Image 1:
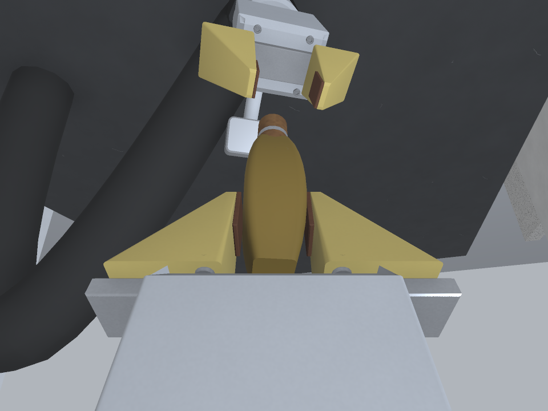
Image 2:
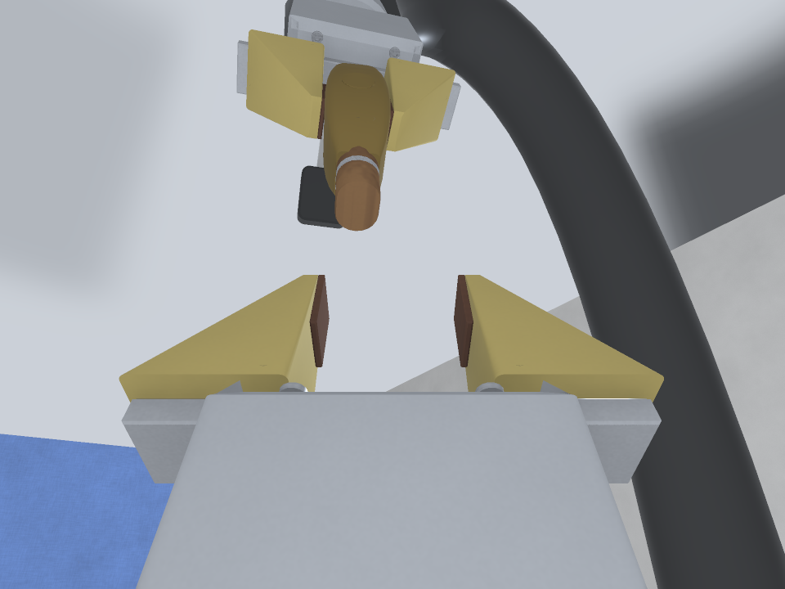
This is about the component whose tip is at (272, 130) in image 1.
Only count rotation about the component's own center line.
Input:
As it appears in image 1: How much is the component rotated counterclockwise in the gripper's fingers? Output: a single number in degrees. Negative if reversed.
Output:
-5
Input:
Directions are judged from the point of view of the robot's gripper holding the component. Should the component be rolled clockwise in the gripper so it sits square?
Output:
No
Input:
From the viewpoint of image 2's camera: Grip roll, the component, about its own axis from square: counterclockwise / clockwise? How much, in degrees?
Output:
5° counterclockwise
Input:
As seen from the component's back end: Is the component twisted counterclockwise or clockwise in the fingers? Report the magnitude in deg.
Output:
5° clockwise
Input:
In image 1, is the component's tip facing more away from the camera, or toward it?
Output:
Away
